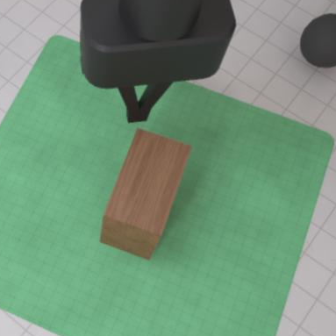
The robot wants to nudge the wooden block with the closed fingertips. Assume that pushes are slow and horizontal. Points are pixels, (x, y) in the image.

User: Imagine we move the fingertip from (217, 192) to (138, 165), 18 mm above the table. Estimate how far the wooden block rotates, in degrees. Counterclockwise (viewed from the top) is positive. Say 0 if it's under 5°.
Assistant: 55
